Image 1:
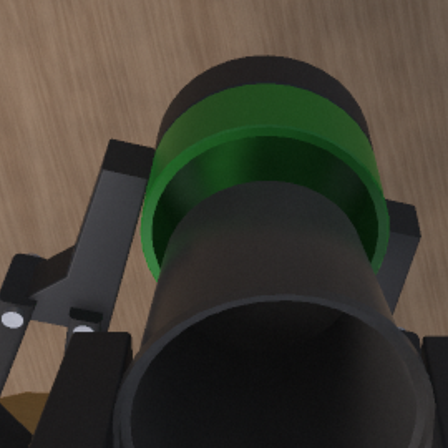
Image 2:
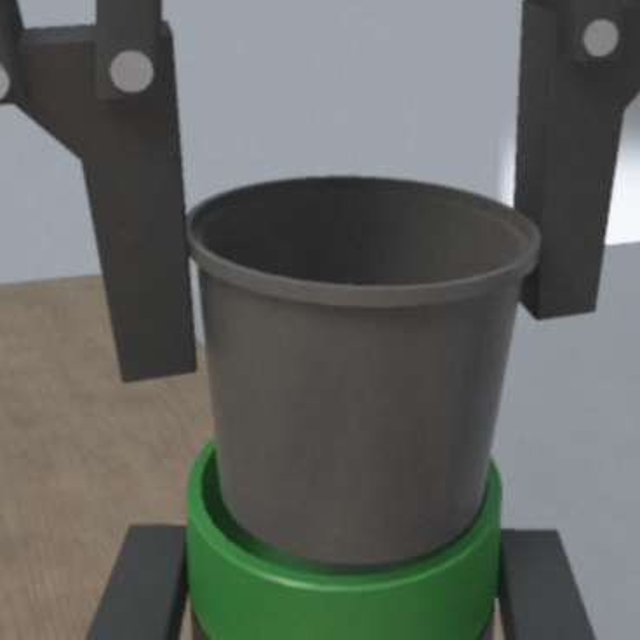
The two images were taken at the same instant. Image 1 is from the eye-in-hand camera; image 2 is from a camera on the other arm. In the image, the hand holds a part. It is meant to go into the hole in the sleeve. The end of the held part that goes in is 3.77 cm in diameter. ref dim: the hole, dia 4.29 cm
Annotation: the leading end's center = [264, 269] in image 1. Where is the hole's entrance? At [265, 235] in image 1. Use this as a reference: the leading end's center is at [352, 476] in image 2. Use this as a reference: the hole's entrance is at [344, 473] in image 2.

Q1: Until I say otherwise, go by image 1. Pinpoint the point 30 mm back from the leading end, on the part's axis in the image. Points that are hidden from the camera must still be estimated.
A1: [272, 388]

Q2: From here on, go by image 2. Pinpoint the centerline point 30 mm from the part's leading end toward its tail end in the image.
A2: [359, 280]

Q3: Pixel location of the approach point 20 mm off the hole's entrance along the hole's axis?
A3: [345, 353]

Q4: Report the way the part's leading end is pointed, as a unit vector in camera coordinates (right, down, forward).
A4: [-0.04, 0.97, 0.22]

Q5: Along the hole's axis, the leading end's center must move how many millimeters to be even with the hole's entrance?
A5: 3.2 mm

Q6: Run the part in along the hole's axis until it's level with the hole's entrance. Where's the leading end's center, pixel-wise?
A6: [351, 495]

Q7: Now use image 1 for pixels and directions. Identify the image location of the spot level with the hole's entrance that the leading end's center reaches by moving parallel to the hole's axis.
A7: [263, 258]

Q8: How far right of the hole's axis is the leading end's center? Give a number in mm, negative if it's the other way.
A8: -0.4

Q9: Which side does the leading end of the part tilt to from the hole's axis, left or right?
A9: left

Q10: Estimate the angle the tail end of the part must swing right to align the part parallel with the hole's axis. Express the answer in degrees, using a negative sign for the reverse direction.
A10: -2

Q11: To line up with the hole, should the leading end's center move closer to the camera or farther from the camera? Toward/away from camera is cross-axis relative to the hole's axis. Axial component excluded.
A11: closer

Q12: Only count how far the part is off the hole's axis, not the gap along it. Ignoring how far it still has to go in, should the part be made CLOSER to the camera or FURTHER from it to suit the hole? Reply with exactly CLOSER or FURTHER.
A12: CLOSER

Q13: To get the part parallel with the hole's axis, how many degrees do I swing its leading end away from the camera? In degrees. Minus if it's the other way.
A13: -2

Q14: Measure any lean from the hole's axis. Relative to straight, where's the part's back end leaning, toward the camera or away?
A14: It's leaning toward the camera.

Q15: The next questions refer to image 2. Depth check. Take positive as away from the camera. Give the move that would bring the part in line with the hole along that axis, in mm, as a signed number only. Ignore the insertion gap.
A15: +5.1
